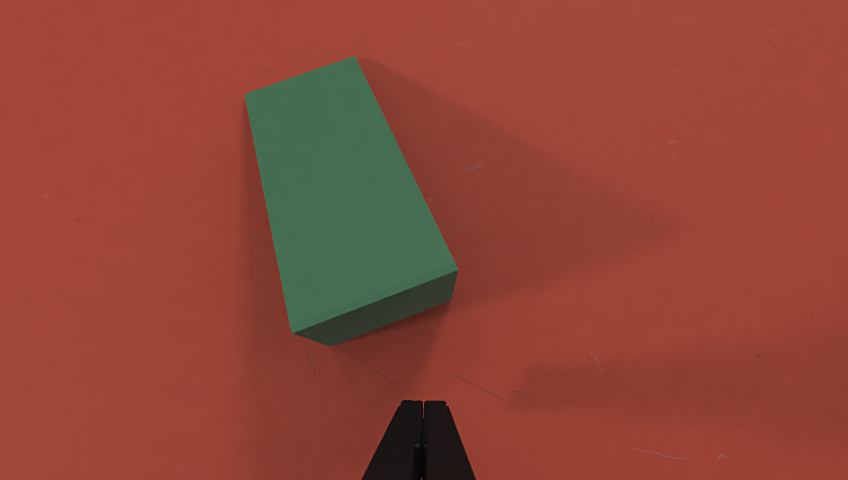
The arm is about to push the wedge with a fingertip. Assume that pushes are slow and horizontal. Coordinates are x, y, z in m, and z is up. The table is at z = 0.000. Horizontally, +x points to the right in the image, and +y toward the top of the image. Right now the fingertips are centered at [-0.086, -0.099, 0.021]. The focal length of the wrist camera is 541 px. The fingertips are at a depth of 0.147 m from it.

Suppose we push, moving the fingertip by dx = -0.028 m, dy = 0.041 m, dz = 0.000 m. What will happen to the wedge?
It slides, and turns clockwise by about 15° (seen from above).

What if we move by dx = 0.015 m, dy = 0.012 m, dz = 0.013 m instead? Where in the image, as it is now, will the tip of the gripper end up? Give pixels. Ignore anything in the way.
[481, 374]

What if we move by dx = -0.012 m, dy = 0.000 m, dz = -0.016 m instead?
[382, 418]
